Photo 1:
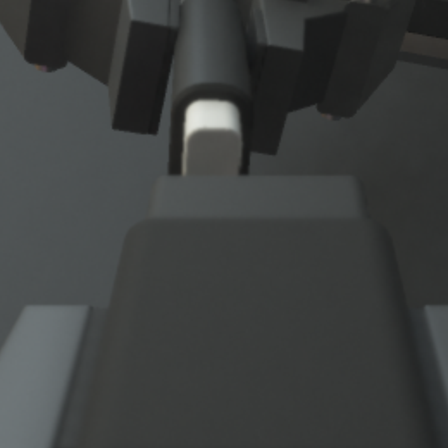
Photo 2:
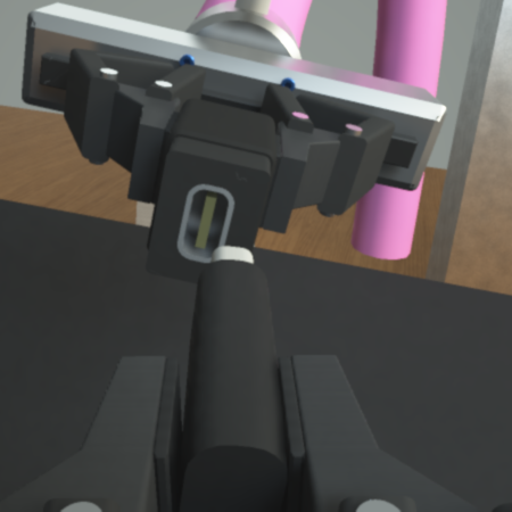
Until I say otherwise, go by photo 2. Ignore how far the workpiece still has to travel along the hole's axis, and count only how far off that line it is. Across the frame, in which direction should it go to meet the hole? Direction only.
left
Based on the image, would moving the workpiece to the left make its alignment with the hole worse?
No
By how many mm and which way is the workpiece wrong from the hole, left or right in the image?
6.2 mm right
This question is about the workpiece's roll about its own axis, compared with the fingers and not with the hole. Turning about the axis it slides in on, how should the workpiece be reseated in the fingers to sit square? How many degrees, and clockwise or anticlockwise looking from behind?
8.0 degrees anticlockwise
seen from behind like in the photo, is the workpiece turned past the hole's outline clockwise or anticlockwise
anticlockwise
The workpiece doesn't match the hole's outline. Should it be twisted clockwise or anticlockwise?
clockwise
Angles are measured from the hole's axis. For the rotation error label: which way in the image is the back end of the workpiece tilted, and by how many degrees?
Right, 3.7°
